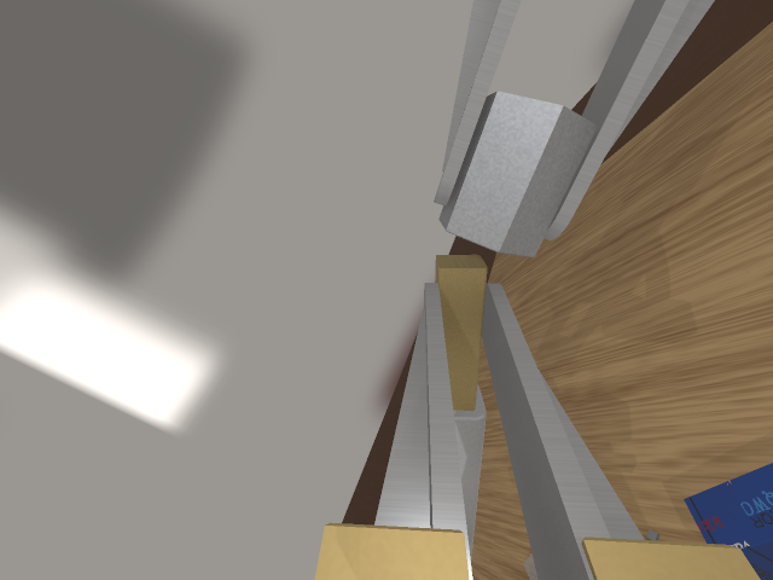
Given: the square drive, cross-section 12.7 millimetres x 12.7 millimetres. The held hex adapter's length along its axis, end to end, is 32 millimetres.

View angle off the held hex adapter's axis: 81°
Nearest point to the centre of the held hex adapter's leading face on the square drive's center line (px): (461, 240)
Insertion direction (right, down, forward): [0.03, 0.93, 0.37]
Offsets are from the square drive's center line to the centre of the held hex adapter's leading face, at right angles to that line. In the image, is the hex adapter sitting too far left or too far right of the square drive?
Right
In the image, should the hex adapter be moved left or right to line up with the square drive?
Left
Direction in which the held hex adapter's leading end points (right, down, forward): [-0.28, 0.88, 0.38]
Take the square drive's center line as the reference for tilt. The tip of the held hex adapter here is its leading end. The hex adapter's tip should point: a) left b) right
b
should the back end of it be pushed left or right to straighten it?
left
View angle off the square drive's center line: 73°
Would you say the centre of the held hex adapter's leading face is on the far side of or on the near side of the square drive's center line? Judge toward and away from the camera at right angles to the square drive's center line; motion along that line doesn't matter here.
Far side
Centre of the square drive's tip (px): (460, 261)
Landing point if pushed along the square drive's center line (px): (482, 258)
